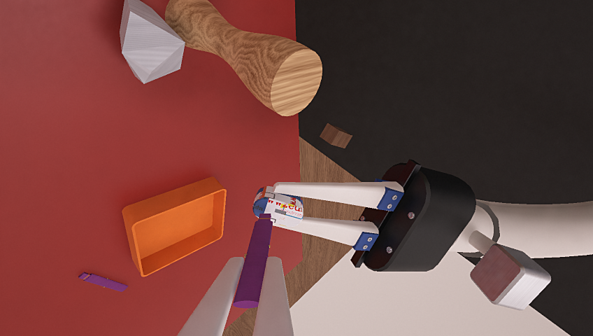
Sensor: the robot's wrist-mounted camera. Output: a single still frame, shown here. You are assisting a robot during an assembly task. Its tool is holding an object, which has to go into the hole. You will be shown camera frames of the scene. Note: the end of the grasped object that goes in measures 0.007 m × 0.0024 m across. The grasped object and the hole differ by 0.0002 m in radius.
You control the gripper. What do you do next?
Tilt the object's rear end 6° away from the camera, pivoting on its tip. Turn it 19° clockwise, as seen from its rear end. Move the object 8.8 mm right and 2.2 mm towards the camera. Then guide it straight in.

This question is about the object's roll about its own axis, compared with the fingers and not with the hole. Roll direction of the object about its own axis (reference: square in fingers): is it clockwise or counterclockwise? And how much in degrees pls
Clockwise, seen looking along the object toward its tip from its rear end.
0°
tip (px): (265, 215)
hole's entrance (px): (280, 211)
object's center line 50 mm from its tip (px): (254, 266)
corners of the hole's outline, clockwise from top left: (275, 208), (286, 211), (285, 215), (274, 212)
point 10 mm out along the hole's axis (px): (279, 221)
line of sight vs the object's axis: 28°
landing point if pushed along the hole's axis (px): (266, 212)
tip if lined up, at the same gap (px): (280, 214)
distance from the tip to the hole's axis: 9.1 mm
